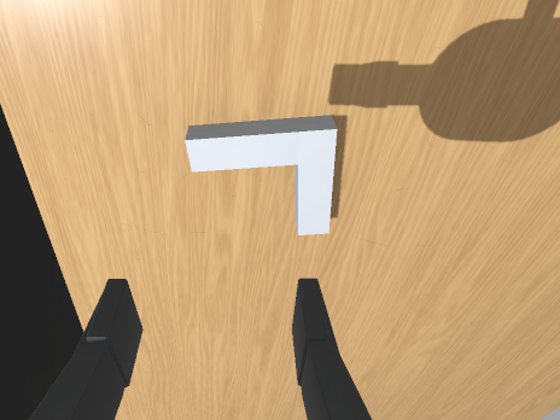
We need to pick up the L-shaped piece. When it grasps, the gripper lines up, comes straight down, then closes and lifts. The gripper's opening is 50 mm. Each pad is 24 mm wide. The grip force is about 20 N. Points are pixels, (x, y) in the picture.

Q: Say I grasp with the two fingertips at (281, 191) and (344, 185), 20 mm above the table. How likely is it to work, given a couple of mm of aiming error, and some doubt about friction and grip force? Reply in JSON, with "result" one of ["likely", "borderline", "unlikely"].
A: {"result": "borderline"}
